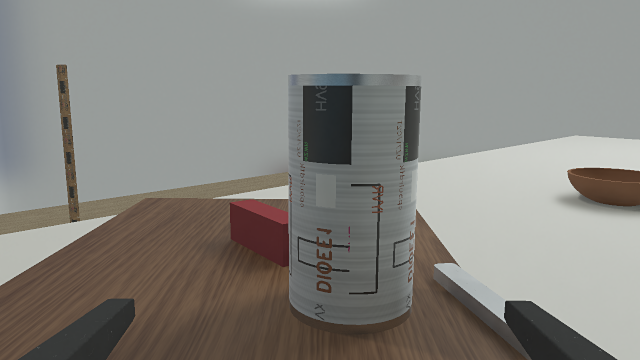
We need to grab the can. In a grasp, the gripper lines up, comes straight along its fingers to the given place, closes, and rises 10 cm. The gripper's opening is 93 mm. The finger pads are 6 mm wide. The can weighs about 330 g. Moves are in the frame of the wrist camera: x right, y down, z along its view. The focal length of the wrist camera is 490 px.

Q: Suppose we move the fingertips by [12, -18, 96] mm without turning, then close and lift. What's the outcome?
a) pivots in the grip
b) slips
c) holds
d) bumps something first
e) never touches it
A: e

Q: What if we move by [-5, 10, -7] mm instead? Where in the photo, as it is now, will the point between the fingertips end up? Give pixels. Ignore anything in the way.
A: [297, 359]

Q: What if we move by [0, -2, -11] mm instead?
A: [319, 311]

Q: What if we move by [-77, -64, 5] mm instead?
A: [24, 58]

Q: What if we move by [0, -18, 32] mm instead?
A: [319, 225]

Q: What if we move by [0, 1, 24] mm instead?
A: [319, 292]

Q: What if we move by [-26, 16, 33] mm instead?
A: [239, 331]
